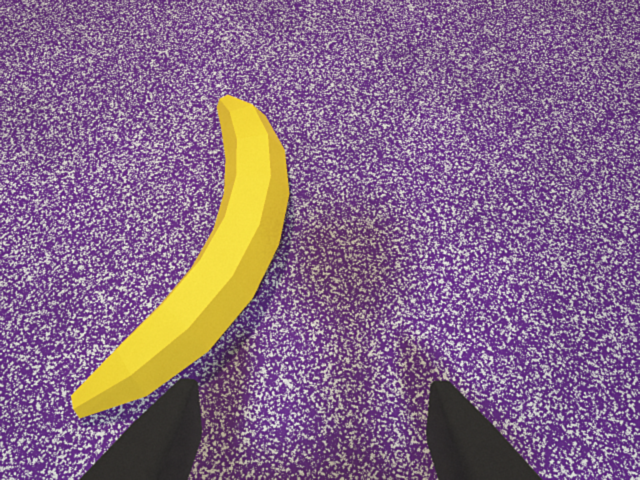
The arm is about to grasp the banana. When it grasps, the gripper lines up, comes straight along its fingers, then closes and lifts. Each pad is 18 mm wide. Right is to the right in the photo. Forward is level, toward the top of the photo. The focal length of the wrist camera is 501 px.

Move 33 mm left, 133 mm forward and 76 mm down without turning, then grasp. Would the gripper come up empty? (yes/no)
no
